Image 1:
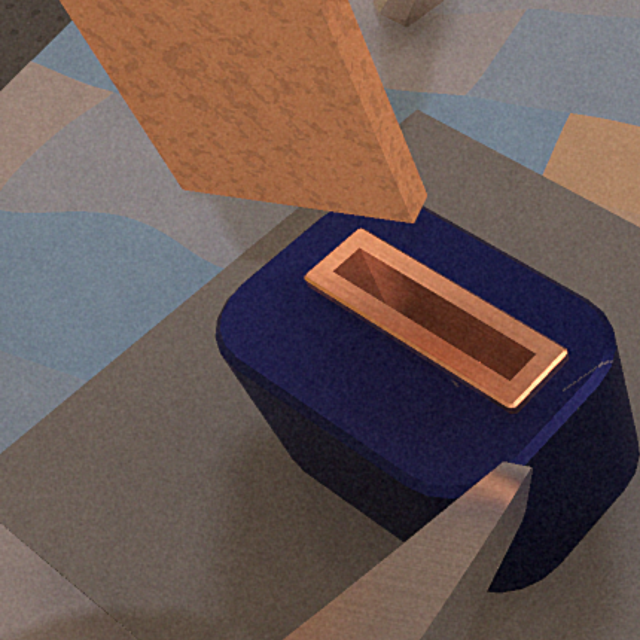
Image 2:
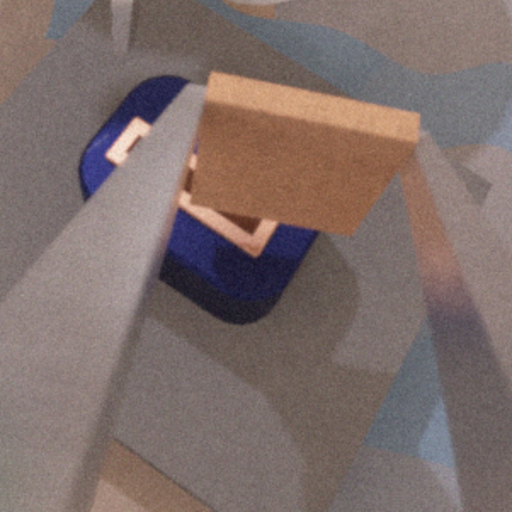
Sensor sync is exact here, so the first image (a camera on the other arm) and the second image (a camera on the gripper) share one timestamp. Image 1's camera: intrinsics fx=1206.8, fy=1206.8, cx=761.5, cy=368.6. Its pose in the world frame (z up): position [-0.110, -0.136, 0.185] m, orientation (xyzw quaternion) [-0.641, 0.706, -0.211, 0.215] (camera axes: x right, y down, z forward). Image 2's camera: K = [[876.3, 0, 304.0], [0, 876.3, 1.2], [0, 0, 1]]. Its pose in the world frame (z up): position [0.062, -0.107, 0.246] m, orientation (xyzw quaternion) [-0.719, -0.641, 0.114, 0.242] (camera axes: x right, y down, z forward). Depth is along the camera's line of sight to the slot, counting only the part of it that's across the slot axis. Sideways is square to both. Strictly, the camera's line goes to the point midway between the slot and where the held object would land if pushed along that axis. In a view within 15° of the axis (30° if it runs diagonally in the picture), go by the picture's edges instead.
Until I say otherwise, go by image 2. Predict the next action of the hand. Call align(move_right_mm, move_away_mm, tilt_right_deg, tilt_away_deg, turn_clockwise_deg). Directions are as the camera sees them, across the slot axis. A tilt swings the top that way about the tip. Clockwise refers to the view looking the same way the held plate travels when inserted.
align(-17.9, 5.9, 0, -1, 23)
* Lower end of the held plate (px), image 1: (304, 193)
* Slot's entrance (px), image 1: (431, 311)
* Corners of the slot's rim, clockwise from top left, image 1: (332, 271), (359, 247), (536, 353), (510, 381)
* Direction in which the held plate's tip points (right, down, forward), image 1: [0.05, 0.56, 0.83]
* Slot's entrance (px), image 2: (194, 184)
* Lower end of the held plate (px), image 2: (272, 209)
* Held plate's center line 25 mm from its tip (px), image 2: (289, 167)
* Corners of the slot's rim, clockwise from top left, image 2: (138, 133), (265, 216), (252, 236), (124, 152)
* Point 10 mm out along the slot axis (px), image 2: (196, 169)
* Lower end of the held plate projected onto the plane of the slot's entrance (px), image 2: (265, 227)
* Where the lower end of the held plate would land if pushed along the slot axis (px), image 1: (336, 258)

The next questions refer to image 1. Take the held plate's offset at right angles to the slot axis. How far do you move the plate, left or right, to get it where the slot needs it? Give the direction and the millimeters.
9.0 mm right
